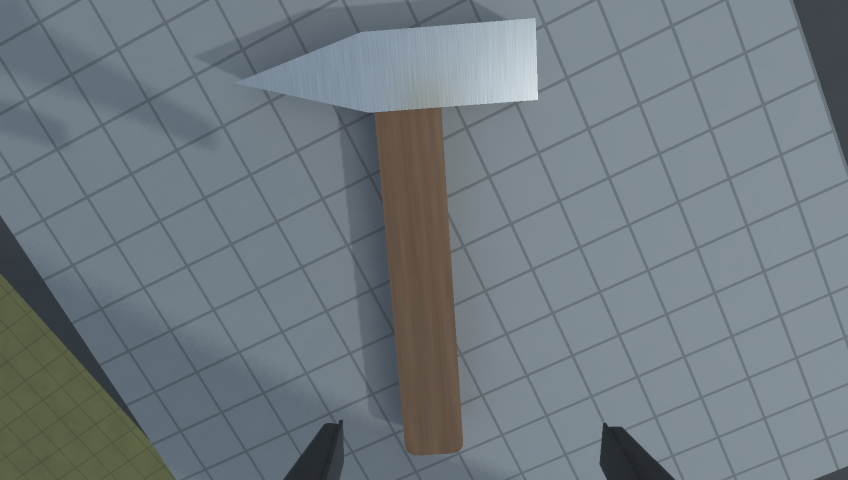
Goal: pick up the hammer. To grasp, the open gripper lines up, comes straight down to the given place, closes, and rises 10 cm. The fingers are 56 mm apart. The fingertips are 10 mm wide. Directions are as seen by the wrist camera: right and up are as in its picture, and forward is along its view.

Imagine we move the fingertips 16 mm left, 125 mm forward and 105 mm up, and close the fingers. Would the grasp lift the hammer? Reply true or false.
false
